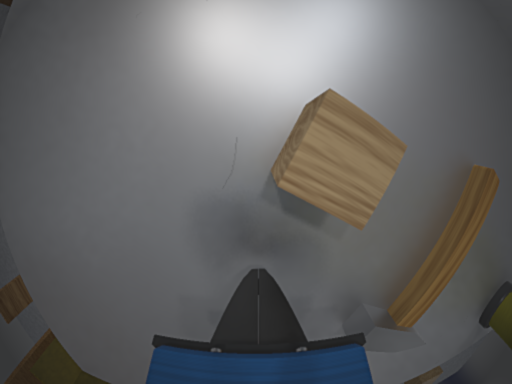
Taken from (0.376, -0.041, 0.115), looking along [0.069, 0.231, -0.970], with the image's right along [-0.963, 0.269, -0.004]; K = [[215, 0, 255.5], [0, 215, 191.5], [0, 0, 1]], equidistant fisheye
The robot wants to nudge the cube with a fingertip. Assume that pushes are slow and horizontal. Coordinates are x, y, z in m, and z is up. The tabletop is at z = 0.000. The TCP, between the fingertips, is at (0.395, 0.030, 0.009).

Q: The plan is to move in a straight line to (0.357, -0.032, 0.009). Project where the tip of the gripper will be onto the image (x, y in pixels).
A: (297, 147)

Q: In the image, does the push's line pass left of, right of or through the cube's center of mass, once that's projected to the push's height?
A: Left of it

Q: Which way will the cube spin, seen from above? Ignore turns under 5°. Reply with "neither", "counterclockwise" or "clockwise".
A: clockwise
